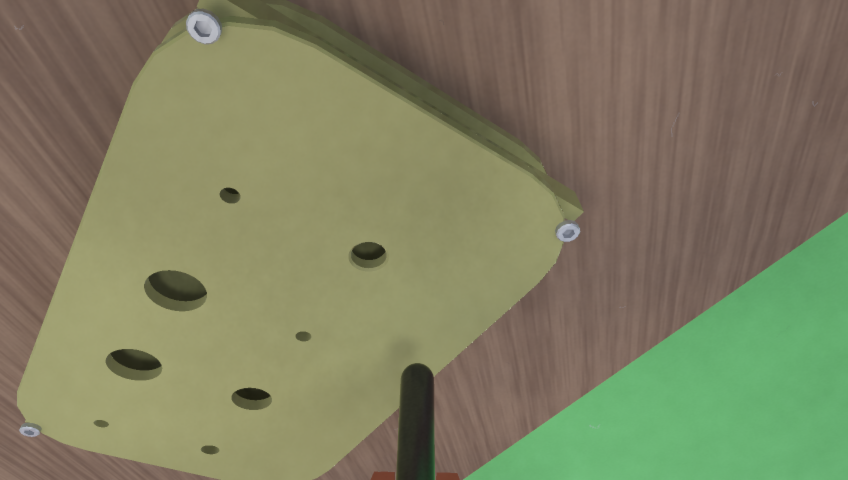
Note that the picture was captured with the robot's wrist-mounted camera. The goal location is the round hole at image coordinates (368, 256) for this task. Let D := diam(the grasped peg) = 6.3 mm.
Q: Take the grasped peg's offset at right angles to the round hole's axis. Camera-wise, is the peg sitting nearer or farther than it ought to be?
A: farther

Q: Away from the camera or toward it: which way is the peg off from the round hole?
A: away

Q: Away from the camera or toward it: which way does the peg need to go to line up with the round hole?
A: toward

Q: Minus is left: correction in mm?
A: -8.5 mm

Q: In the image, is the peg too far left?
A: No

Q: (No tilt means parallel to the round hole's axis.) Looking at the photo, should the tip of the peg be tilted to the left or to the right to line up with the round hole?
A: To the left.

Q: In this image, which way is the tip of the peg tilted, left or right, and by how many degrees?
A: Right, 4 degrees

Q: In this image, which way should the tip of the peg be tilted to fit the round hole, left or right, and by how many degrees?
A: Left, 4 degrees
